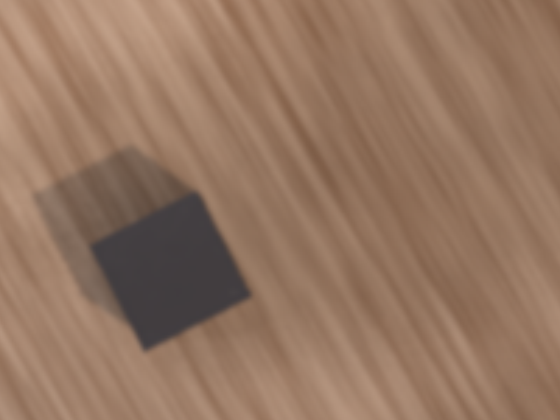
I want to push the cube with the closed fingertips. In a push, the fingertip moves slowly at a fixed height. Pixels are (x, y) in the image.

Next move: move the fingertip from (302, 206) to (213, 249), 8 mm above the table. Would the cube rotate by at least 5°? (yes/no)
no
